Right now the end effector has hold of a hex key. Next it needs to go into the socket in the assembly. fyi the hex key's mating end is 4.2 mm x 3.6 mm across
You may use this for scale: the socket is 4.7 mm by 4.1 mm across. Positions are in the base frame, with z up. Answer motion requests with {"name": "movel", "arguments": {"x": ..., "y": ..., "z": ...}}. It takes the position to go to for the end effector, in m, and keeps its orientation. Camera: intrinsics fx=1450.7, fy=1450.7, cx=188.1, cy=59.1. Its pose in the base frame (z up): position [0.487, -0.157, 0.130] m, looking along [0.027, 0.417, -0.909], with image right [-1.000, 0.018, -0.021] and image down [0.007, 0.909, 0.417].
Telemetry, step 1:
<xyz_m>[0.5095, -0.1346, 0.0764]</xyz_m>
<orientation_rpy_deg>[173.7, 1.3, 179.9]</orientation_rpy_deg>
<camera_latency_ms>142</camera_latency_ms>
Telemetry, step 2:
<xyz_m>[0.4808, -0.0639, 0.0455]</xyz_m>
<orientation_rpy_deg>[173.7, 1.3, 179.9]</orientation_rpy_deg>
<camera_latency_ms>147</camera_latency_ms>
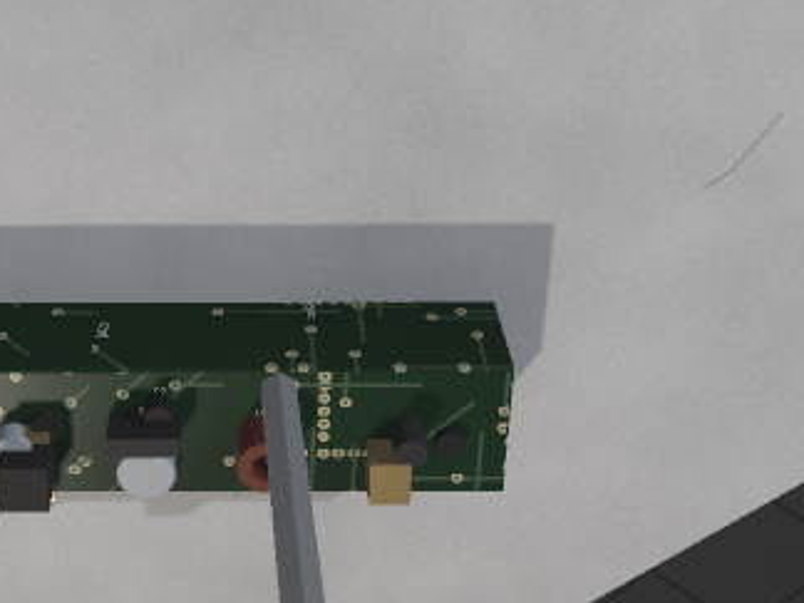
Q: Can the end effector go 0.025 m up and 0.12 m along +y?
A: {"name": "movel", "arguments": {"x": 0.4808, "y": 0.0561, "z": 0.0705}}
